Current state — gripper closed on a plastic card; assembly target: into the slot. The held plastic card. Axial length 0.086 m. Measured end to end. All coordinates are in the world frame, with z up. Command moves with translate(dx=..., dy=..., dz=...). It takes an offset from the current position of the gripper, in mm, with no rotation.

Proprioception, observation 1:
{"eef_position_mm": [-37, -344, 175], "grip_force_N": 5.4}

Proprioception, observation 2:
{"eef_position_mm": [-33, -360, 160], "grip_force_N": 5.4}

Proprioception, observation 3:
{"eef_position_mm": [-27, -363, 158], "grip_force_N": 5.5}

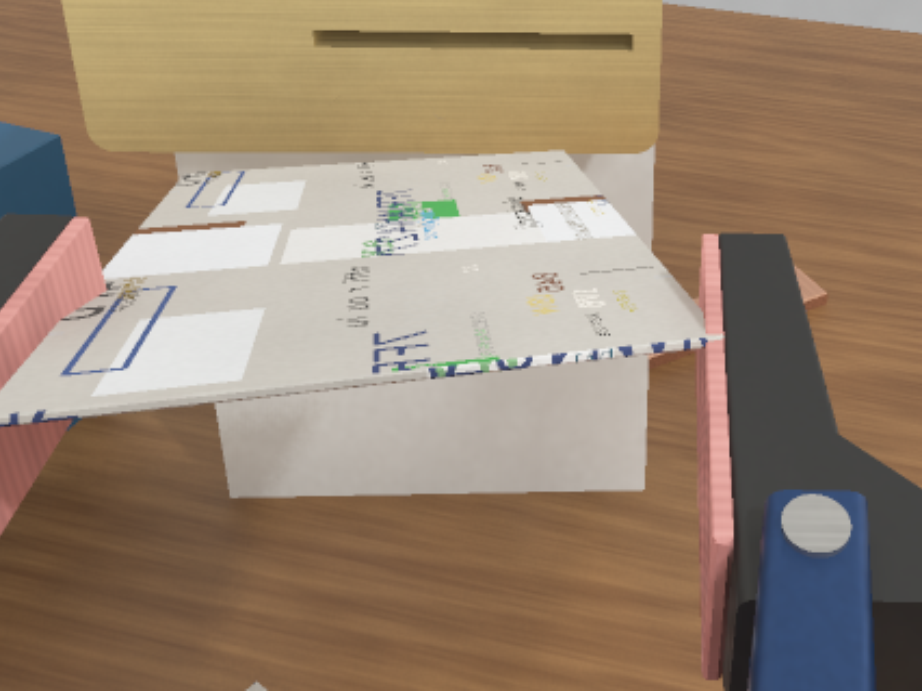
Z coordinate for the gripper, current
158 mm
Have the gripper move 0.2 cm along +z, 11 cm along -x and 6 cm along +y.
translate(dx=-110, dy=60, dz=2)
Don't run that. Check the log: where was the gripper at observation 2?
[-33, -360, 160]
